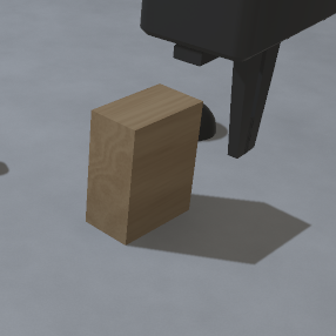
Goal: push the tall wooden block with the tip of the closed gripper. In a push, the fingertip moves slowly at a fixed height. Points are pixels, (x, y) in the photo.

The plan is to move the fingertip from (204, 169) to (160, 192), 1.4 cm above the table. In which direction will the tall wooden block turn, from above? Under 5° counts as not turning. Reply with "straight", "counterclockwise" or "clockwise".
clockwise
